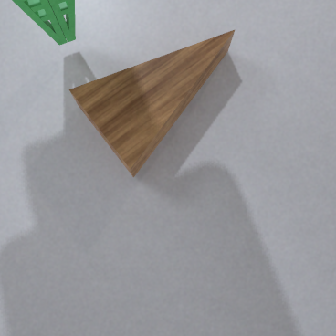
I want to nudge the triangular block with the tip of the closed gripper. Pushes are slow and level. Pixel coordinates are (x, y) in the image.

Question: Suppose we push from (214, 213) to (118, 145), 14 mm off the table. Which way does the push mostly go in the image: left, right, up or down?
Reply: left

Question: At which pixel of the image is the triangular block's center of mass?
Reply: (147, 102)

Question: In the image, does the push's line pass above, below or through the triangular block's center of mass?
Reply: Below it

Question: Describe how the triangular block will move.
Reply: It slides, and turns clockwise by about 20° (seen from above).
